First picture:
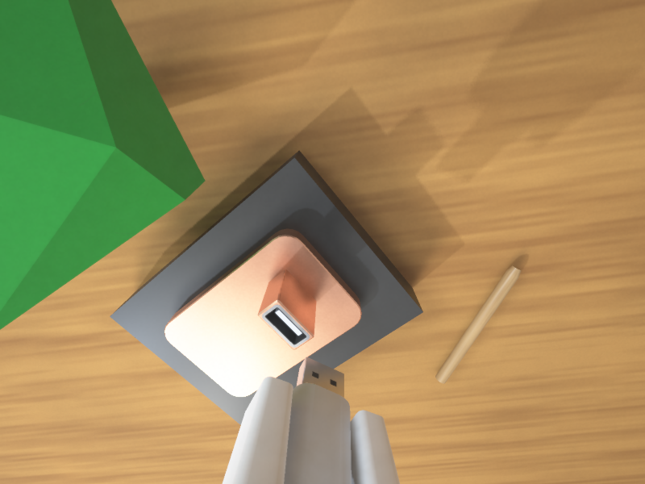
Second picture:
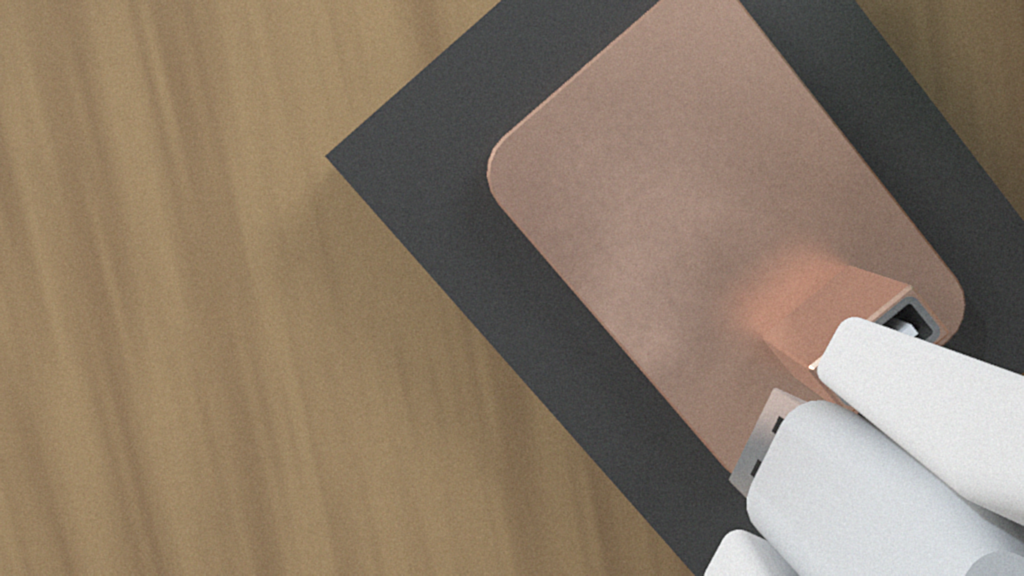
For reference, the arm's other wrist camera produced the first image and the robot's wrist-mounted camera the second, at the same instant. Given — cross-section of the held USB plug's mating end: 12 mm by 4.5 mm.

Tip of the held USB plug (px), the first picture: [322, 370]
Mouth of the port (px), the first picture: [286, 326]
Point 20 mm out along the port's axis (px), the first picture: [275, 380]
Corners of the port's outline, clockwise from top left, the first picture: [264, 316], [277, 306], [307, 336], [294, 345]
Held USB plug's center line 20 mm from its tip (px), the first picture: [316, 430]
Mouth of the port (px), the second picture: [880, 351]
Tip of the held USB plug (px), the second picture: [767, 441]
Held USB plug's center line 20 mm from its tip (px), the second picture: [840, 498]
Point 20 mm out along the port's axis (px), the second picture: [968, 397]
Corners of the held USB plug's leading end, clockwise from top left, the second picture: [773, 386], [807, 402], [761, 495], [727, 480]
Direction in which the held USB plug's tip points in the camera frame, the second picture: [-0.07, -0.11, 0.99]
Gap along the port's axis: 1.7 mm
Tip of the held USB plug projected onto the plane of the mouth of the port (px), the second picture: [763, 436]
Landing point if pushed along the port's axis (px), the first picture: [322, 366]
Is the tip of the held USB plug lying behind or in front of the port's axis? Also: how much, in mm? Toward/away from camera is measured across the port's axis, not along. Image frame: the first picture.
12.3 mm behind
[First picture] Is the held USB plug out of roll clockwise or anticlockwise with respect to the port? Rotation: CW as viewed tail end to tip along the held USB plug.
Anticlockwise
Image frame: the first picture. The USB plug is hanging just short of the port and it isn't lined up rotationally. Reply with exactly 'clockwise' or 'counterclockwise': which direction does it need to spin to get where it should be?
clockwise
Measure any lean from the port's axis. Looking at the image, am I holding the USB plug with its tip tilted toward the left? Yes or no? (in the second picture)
Yes
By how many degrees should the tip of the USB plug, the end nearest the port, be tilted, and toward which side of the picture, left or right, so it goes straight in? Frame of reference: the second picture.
2° to the right
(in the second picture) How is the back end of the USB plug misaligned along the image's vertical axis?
Tilted up
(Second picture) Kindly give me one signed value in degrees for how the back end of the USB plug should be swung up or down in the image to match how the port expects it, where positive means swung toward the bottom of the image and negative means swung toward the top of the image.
+2°
